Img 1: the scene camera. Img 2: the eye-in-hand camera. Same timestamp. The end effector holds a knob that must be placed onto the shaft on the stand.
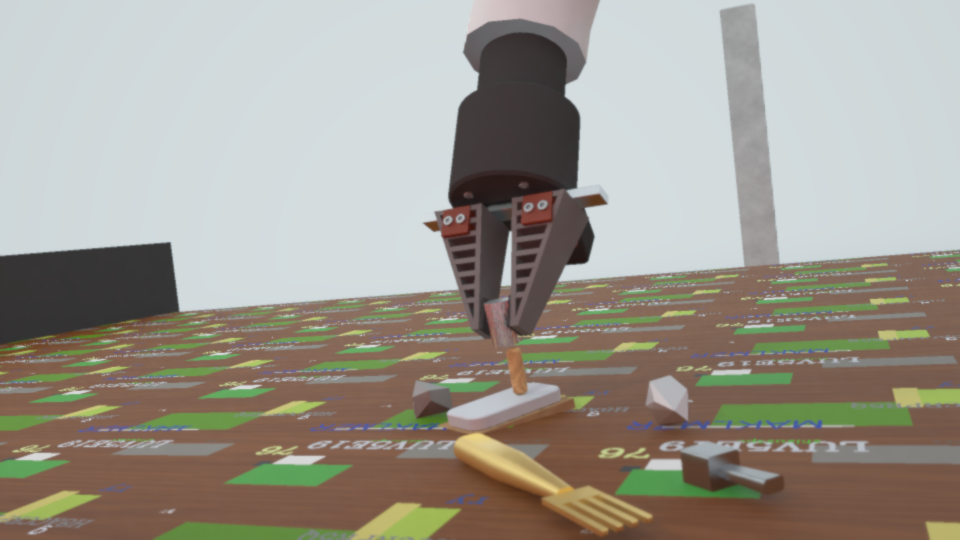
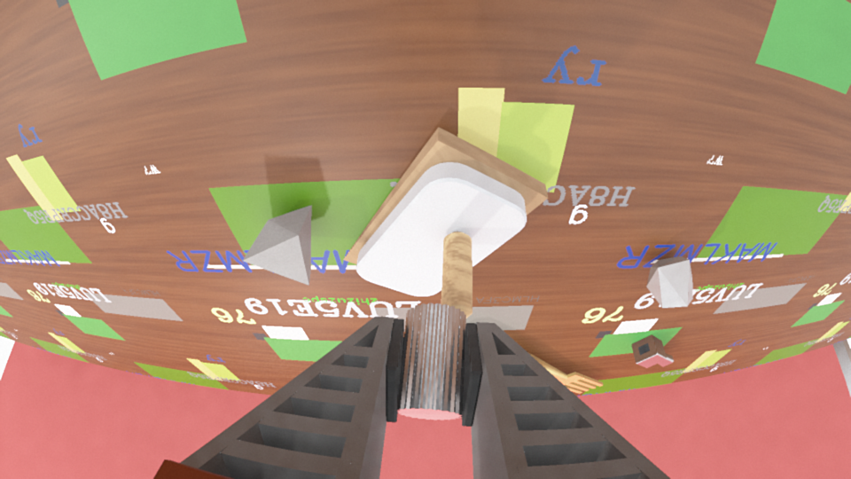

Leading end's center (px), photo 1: [506, 344]
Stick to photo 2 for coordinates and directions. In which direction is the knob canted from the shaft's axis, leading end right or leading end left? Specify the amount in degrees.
Right, 2°
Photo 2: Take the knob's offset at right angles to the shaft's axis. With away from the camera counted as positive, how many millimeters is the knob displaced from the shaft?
-4 mm
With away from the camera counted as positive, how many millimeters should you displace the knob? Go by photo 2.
4 mm
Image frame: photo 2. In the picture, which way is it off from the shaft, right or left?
left
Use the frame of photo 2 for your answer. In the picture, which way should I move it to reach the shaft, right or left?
right
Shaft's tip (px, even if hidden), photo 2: [456, 317]
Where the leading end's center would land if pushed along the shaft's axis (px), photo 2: [436, 310]
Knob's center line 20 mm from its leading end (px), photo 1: [498, 307]
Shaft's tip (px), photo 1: [512, 347]
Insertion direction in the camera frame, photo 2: [0.05, -0.81, 0.59]
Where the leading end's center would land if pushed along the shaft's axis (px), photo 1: [506, 347]
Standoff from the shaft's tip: 1 mm
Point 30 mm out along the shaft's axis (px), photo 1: [502, 291]
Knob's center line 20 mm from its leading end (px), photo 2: [430, 398]
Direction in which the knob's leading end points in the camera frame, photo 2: [0.08, -0.82, 0.57]
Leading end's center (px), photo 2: [436, 315]
